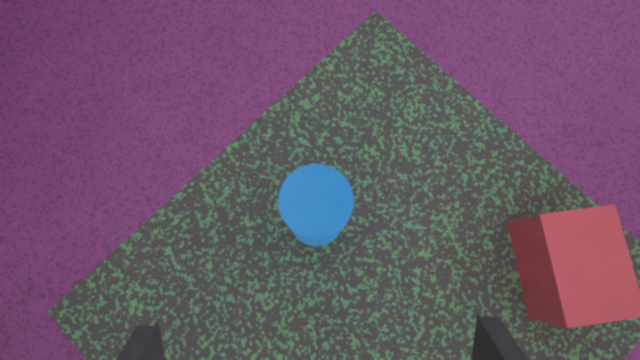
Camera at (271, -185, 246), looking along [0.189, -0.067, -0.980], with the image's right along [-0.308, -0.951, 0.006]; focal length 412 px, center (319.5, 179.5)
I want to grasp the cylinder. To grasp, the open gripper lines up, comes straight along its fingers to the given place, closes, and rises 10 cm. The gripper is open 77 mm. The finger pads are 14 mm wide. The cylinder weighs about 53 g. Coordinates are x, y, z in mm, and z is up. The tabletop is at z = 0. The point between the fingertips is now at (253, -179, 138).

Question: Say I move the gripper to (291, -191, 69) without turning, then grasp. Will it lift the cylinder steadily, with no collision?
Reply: Yes

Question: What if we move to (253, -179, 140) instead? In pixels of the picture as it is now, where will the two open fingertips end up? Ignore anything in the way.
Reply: (160, 347) and (476, 338)

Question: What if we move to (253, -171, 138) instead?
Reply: (130, 356) and (443, 348)
